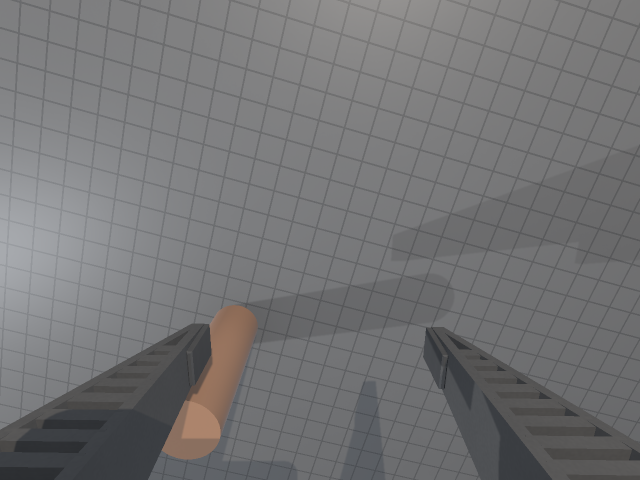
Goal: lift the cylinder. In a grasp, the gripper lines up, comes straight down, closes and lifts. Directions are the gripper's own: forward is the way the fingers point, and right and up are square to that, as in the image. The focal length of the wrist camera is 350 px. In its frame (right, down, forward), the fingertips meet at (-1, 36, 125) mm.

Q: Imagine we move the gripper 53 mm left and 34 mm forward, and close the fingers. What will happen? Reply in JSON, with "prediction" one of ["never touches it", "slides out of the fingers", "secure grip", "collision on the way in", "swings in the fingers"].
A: {"prediction": "never touches it"}

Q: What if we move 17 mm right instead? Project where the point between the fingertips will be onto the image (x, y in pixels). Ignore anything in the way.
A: (364, 341)

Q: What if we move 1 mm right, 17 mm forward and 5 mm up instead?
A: (321, 307)
